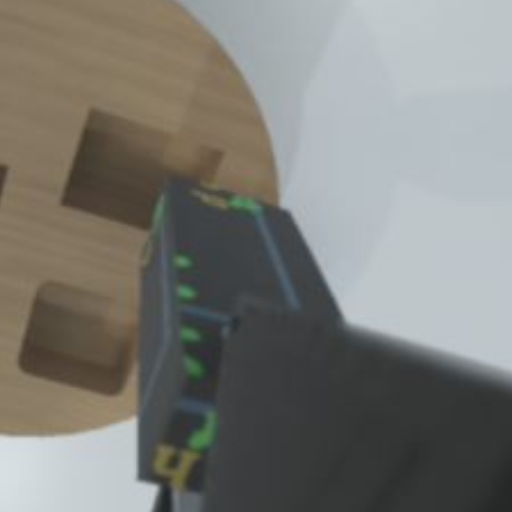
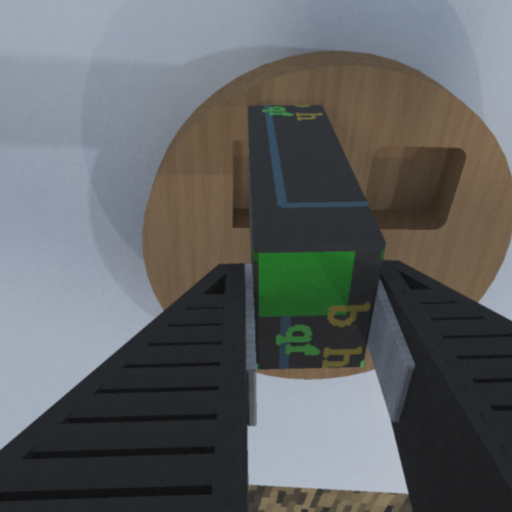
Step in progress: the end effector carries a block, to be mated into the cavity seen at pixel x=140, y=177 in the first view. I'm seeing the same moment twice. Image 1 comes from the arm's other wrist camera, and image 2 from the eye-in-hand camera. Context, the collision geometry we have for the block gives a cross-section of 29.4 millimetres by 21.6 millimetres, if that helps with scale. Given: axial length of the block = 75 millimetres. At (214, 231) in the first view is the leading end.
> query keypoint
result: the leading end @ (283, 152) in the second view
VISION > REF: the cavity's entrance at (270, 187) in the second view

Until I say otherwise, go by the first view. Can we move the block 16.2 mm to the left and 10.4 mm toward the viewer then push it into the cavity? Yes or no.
No. Roll the block 2 degrees clockwise, as seen from its back end. Then make that move, and guide it straight in.
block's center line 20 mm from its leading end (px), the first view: (223, 269)
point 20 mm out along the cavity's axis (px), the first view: (139, 206)
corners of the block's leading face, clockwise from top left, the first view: (171, 176), (284, 211), (253, 282), (145, 252)
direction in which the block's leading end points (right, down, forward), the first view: [-0.03, -0.58, 0.82]
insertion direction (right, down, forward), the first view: [-0.03, -0.58, 0.81]
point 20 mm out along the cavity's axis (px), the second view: (273, 215)
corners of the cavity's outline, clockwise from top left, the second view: (233, 140), (312, 142), (302, 229), (232, 228)
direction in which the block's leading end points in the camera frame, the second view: [-0.03, -0.58, 0.81]
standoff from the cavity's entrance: 14.3 mm
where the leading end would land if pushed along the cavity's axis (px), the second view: (280, 135)
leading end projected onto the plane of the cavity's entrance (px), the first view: (209, 209)
